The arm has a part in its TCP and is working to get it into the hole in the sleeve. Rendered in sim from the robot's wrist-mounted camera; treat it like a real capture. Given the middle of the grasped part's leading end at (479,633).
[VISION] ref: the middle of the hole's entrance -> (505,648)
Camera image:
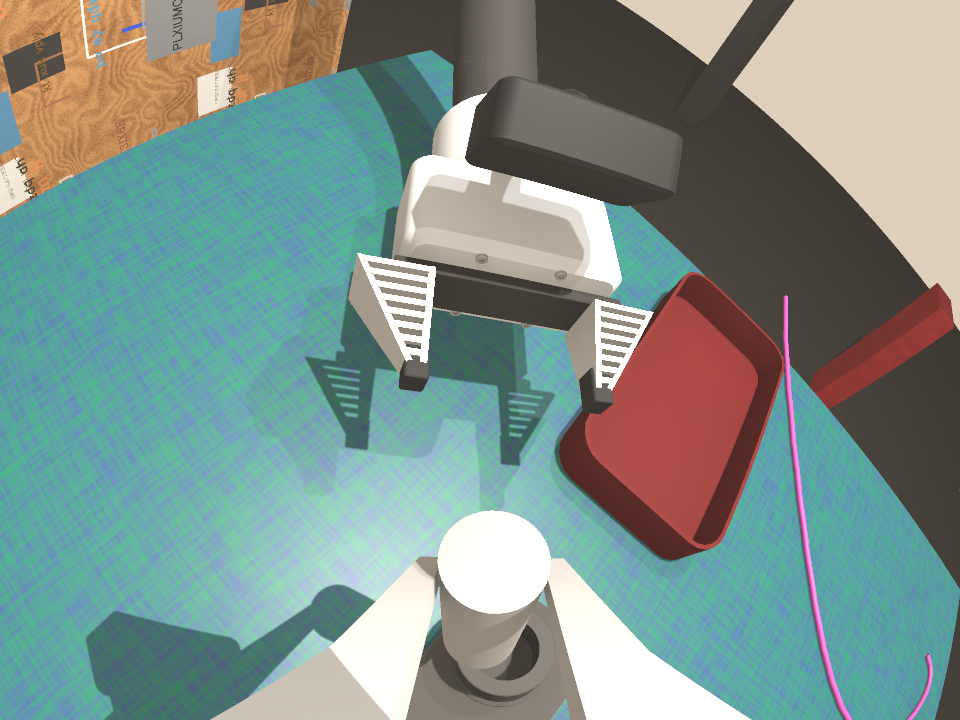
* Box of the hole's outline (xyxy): [471, 616, 539, 680]
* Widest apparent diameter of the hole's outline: 68 px
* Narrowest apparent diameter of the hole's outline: 63 px
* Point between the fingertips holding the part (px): (491,566)
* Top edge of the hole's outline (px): (504,616)
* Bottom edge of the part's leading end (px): (479,668)
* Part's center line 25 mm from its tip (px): (484,613)
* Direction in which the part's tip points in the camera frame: [-0.05, 0.69, 0.73]
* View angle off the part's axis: 14°
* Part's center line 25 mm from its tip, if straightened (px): (484,612)
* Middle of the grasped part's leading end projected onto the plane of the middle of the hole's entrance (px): (475,656)
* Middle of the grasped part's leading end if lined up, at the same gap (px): (516,623)

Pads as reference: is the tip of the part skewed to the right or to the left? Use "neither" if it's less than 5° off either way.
neither

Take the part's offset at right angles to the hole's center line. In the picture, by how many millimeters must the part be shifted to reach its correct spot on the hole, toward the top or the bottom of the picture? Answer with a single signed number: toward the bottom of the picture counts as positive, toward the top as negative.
-3.4 mm

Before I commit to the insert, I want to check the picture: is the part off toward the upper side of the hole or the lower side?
It's off toward the lower side in the picture.
